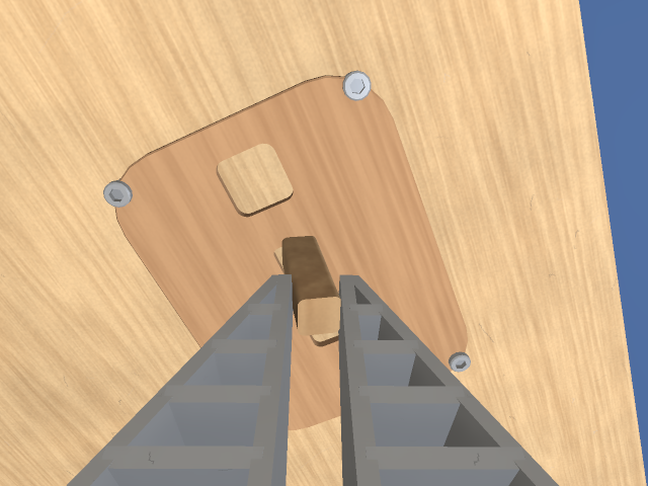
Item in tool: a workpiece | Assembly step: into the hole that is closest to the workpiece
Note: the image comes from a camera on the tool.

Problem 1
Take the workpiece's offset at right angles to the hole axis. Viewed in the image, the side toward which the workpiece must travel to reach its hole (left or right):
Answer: Left
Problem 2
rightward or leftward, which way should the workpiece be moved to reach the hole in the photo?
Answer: leftward
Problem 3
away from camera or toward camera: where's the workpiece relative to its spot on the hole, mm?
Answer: toward camera, 4 mm
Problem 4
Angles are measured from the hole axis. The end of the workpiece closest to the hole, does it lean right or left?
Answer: It leans left.
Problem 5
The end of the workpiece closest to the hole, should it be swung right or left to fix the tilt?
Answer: It should be swung right.
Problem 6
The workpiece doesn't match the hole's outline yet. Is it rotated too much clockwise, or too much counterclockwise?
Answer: It's rotated too much clockwise.
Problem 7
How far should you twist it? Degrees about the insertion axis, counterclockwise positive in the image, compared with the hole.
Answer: +24
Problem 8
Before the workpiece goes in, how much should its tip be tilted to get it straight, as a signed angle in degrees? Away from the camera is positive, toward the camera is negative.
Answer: +2°
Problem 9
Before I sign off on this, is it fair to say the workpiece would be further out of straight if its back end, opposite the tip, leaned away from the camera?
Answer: Yes
